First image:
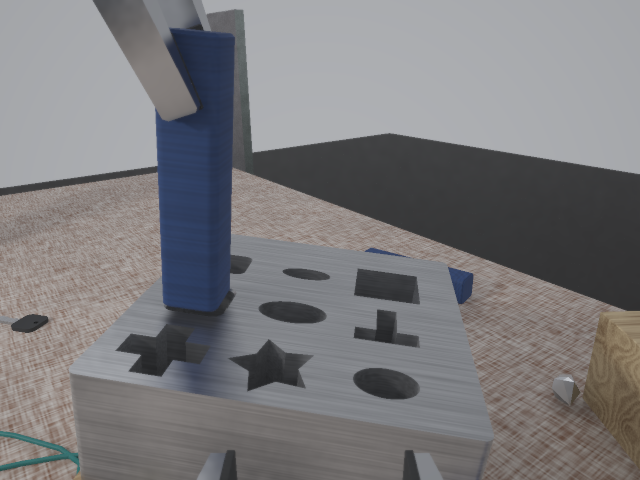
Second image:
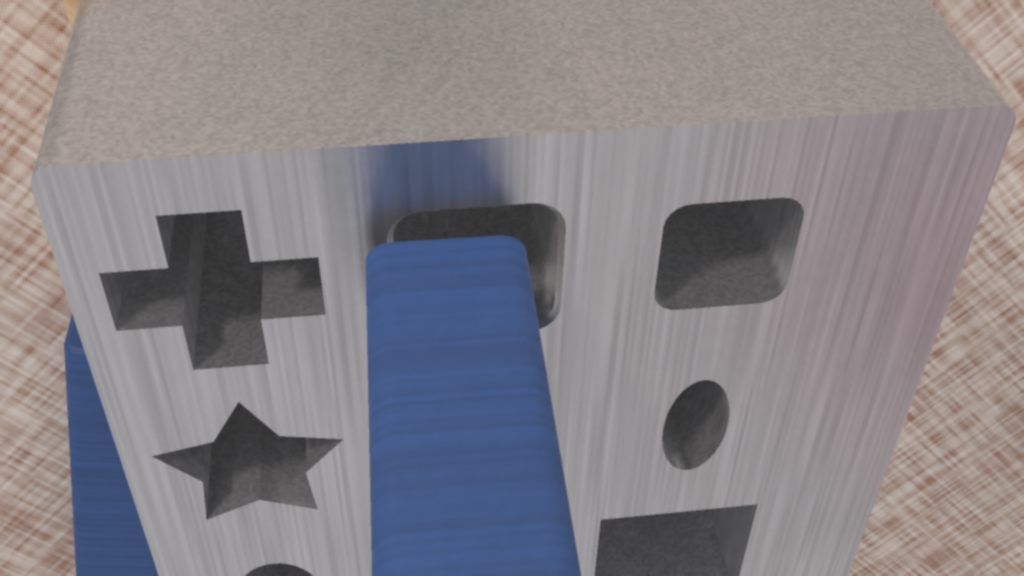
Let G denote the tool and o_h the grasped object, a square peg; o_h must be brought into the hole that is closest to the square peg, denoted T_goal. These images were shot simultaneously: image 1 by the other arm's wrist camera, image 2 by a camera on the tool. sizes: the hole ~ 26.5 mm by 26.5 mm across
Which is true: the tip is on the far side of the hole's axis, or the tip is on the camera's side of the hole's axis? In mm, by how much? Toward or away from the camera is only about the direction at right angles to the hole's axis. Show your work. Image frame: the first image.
The first image: tip at (197, 296), hole at (201, 298)
The second image: tip at (447, 293), hole at (477, 274)
Let g be the gap along the axis, d the offset away from the first image's camera, and s the offset to the right in the first image
s ≈ -1.7 mm
In the first image it looks 0.9 mm out along the axis: 0.88 g + 0.48 d = 0.9
In the second image it looks -5.2 mm across the axis (right is positive): 0.97 d + 0.23 s = -5.2
Solving: g = 3.7 mm, d = -5.0 mm
So: Camera's side, 5.0 mm
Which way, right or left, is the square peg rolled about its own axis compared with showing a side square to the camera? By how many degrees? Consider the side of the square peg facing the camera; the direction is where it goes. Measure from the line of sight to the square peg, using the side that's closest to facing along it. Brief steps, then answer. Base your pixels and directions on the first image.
Across its tip, its midline runs from (173, 293) to (221, 300)
Square to the camera, that would run from (171, 297) to (222, 295)
So it's rolled about 20° left
So: Left, 20°
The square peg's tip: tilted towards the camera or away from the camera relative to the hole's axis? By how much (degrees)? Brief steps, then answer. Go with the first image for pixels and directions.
Tip at (197, 296)
50 mm back along its center line: (196, 192)
If it were straight, that would be at (197, 191)
The difference has a component of 0.9 px towards the camera
At about 0.69 px/mm, that's 0.9 / 0.69 = 1.3 mm
Its tail end leans asin(1.3 / 50) = 1° that way, so its tip points away from the camera
So: Away, 1°
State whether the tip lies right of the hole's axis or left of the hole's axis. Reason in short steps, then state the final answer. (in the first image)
Tip at (197, 296), hole at (201, 298)
Gap along the axis ≈ 3.7 mm
Pushed straight in, it lands at (197, 303)
Its miss has a component of 3.8 px left
Scale that way ≈ 2.21 px/mm
Offset = 3.8 / 2.21 = 1.7 mm
So: Left
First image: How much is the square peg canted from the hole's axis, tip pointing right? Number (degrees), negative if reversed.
0
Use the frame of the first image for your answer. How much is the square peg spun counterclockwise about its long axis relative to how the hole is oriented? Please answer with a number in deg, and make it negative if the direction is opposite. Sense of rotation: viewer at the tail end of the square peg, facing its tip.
0
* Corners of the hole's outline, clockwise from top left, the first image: (185, 282), (236, 290), (219, 316), (162, 308)
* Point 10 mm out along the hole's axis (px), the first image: (201, 279)
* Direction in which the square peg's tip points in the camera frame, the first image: [-0.09, 0.92, 0.39]
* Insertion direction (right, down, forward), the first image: [-0.09, 0.93, 0.37]
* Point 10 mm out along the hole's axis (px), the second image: (484, 317)
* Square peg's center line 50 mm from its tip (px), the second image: (472, 556)
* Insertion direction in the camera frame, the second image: [-0.13, -0.68, 0.72]
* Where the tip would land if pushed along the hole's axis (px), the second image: (445, 277)
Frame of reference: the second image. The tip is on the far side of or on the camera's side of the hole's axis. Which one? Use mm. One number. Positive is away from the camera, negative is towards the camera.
-0.4
